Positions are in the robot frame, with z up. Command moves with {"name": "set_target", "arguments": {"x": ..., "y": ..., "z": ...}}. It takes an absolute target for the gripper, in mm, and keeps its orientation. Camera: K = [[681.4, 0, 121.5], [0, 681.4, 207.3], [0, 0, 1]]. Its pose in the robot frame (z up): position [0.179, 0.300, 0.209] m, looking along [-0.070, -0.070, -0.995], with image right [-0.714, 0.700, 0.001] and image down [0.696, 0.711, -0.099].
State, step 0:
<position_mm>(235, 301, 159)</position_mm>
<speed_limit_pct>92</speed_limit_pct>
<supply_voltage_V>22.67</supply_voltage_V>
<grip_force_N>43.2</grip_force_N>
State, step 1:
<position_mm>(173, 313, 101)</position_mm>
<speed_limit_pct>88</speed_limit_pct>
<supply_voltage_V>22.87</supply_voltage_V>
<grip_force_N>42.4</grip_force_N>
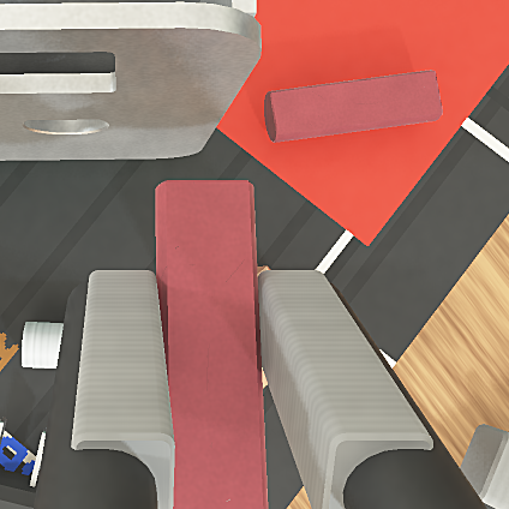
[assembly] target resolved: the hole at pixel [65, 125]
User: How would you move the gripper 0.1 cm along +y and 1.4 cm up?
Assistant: {"name": "set_target", "arguments": {"x": 173, "y": 314, "z": 115}}
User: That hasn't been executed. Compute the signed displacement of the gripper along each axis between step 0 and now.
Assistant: (-62, 12, -58)
